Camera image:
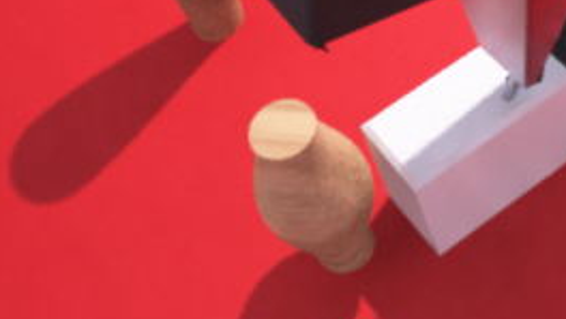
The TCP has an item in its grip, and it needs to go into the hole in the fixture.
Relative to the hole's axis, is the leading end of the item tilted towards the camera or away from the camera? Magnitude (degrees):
Unclear from this view: probably between 7° towards and 27° away. A closer look or another angle would help.
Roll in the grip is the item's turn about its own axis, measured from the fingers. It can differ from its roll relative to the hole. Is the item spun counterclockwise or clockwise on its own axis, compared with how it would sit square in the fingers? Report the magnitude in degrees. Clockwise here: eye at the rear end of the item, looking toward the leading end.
Hard to tell from this view: probably between 7° clockwise and 37° counterclockwise. I'd look again from closer, or from another side.
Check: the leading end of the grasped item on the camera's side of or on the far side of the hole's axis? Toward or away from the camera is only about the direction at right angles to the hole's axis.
Camera's side
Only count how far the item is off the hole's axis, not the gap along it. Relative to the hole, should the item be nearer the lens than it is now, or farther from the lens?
Farther
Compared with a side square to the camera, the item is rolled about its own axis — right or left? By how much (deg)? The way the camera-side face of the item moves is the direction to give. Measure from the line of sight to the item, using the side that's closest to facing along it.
Hard to tell from this view: probably between 36° left and 8° right. I'd look again from closer, or from another side.
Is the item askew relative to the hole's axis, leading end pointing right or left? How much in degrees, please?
Hard to tell from this view: probably between 40° left and 12° left. I'd look again from closer, or from another side.
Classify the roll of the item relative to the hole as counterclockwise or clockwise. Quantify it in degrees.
Unclear from this view: probably between 14° clockwise and 30° counterclockwise. A closer look or another angle would help.
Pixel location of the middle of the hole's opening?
x=511, y=77
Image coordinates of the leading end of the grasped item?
x=508, y=97
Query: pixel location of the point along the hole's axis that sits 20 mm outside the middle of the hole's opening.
x=504, y=30
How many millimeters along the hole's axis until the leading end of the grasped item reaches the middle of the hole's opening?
1.4 mm
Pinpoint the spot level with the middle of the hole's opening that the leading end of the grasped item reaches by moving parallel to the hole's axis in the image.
x=508, y=100
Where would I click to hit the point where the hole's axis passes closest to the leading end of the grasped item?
x=511, y=74
